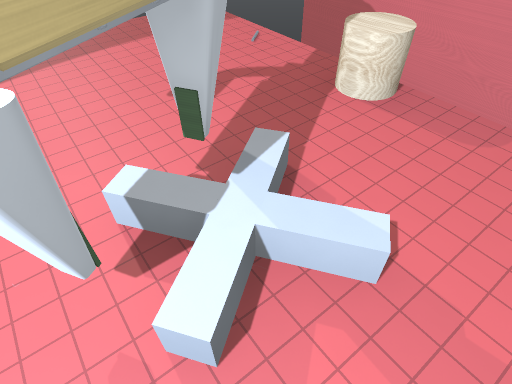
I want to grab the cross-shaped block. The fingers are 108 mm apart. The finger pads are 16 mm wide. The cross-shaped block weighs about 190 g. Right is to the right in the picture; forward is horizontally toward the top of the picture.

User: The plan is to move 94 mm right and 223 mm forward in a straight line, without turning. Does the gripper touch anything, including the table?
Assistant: Yes.
